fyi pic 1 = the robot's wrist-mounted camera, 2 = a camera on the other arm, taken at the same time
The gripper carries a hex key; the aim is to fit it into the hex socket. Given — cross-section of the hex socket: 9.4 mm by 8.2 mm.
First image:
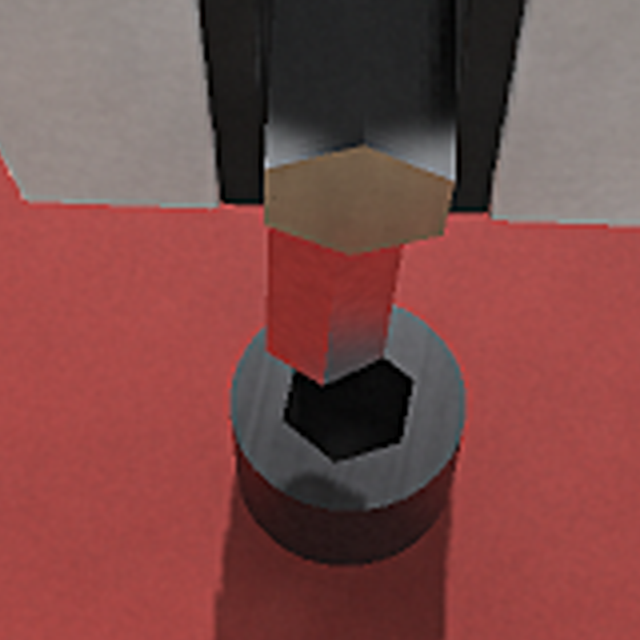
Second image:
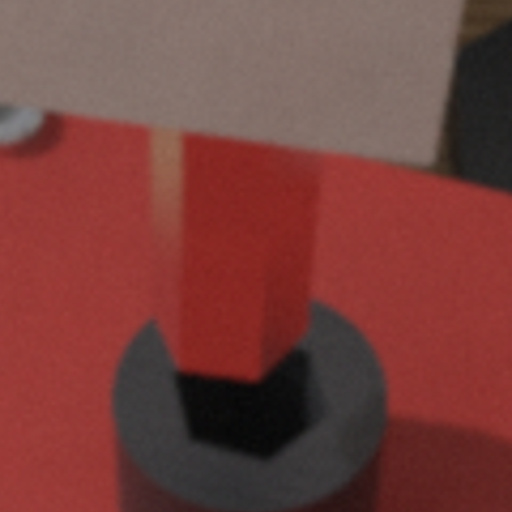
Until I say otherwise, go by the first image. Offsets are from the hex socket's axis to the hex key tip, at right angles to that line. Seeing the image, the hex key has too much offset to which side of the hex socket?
The left
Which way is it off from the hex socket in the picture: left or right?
Left
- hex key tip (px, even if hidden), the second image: [229, 326]
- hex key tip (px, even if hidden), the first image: [325, 327]
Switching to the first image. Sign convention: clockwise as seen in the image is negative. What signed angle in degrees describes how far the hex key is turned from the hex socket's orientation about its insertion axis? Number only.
9
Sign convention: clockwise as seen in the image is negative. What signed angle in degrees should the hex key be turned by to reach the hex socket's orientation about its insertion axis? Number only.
-9
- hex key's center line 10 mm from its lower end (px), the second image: [234, 202]
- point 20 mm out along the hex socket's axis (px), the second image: [256, 167]
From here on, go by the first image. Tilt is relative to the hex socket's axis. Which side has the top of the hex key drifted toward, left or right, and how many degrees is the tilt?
Right, 2°
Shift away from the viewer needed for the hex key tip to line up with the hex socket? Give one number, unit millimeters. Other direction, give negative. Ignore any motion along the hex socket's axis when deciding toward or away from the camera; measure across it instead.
-1.0
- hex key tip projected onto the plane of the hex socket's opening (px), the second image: [228, 416]
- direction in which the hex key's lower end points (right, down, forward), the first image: [-0.12, 0.39, 0.91]
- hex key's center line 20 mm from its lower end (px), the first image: [342, 158]
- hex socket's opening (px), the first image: [348, 400]
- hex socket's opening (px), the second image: [250, 394]
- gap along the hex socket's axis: 8.6 mm
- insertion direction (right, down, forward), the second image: [-0.02, 0.54, 0.84]
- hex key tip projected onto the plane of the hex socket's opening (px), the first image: [324, 385]
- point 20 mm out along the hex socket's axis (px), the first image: [355, 253]
